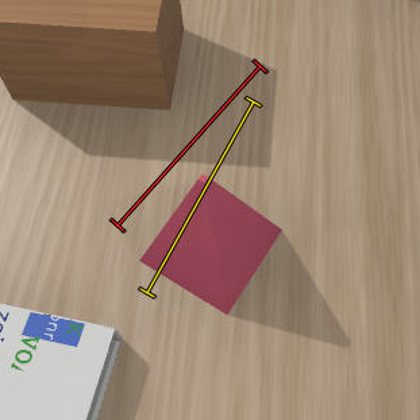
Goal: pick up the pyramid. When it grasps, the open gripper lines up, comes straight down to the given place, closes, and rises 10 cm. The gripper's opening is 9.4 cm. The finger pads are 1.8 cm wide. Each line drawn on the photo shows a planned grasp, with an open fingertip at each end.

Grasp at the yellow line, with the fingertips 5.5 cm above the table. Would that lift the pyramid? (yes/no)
yes
